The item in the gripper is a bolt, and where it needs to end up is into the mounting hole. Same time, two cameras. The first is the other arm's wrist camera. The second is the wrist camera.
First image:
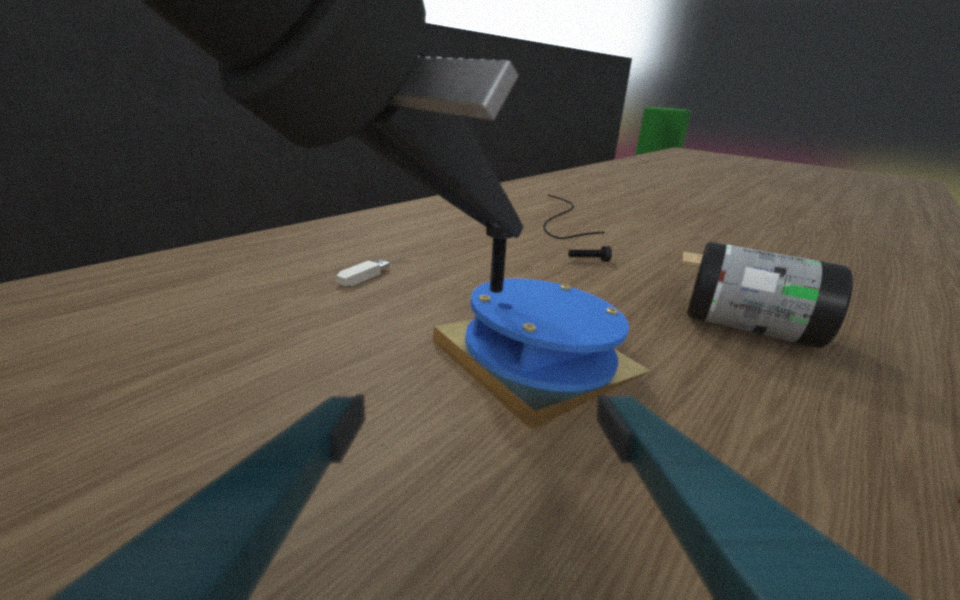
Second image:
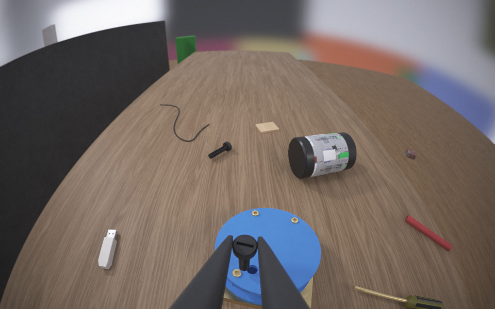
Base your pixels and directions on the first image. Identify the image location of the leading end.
(496, 290)

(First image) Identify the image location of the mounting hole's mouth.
(505, 306)

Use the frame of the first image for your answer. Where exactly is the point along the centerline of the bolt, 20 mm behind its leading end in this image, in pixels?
(498, 257)

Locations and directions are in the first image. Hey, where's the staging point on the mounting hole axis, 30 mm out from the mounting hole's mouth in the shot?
(514, 255)

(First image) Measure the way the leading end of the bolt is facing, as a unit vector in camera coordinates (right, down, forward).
[-0.05, 0.88, 0.47]

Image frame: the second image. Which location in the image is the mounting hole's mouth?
(252, 269)

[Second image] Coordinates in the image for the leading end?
(243, 266)

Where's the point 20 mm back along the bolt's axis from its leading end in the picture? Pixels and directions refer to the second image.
(244, 257)

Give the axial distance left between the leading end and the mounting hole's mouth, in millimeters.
7.7

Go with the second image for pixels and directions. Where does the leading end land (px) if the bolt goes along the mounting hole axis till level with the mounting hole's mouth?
(243, 271)

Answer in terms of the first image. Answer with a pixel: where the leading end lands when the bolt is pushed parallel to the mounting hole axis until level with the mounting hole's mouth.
(494, 302)

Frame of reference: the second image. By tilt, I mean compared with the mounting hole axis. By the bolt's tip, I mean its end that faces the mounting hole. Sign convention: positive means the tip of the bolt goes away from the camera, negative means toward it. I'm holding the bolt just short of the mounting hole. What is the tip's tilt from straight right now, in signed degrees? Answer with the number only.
8

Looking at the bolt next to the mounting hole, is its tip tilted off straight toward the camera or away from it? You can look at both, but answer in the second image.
Its tip is tilted off away from the camera.

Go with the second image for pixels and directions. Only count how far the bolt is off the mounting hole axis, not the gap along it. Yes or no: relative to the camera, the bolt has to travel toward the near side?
No

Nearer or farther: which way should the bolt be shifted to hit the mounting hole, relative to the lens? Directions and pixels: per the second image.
Farther

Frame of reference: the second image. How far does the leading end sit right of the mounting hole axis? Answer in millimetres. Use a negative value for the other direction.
-6.6

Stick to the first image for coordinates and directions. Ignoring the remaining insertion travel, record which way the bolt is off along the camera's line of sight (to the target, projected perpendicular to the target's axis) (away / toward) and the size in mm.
Away, 2.5 mm

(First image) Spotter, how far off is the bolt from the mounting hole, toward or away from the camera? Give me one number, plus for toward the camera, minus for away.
-2.5 mm
